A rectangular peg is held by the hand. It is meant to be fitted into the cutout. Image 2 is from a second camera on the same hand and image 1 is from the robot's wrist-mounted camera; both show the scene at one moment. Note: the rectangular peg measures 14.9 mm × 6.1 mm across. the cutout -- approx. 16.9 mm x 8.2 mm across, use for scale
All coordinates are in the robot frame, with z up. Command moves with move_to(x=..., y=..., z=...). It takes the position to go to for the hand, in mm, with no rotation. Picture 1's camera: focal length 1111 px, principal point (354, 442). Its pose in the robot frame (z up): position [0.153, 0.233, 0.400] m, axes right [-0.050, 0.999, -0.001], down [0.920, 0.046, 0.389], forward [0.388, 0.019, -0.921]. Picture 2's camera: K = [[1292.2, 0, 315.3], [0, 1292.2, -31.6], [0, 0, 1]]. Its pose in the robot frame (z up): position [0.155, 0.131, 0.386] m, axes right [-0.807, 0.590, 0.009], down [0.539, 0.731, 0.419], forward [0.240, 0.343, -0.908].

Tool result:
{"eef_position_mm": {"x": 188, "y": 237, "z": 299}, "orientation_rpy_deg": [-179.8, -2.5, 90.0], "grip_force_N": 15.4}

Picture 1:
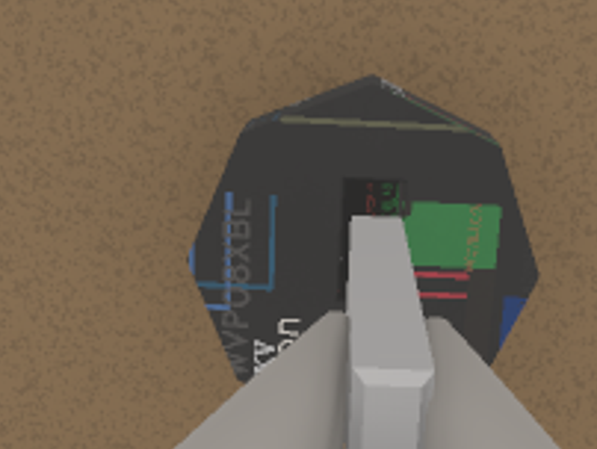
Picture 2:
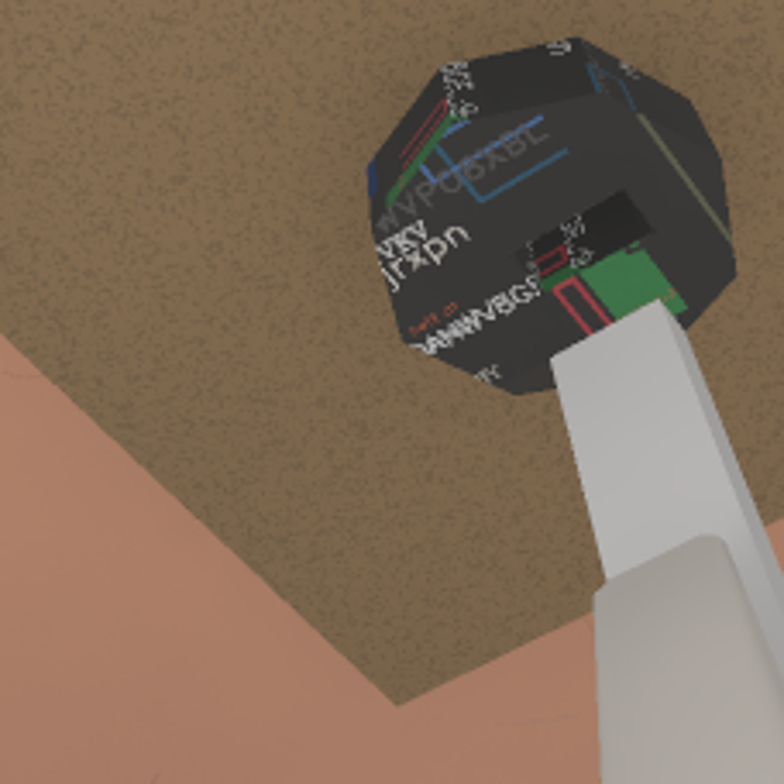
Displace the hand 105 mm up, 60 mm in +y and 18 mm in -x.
move_to(x=170, y=297, z=404)
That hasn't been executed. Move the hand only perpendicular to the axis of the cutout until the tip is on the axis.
move_to(x=188, y=237, z=299)
